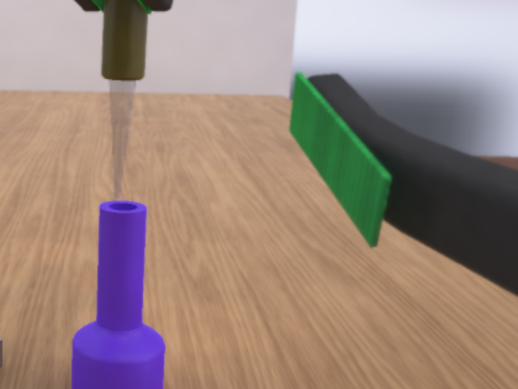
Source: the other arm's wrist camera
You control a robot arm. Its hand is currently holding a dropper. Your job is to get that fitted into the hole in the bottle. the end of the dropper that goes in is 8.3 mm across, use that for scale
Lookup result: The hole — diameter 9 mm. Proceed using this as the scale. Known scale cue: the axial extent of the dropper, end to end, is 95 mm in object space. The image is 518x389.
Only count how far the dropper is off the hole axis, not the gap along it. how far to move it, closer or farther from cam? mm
closer, 4.5 mm
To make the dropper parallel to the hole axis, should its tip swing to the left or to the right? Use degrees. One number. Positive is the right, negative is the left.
1
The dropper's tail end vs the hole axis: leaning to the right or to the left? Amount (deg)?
right, 1°
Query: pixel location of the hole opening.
(122, 206)
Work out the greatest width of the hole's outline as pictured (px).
29 px
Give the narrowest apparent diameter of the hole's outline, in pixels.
8 px
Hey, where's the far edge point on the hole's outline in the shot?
(123, 202)
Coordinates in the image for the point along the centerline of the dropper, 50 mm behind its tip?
(124, 37)
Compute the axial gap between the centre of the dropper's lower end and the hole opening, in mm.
1.7 mm
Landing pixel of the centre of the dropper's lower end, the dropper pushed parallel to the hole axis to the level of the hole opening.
(116, 202)
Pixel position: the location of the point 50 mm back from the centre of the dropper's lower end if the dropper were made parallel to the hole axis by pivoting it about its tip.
(122, 36)
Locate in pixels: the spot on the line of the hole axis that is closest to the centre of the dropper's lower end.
(123, 201)
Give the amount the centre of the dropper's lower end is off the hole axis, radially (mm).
4.9 mm
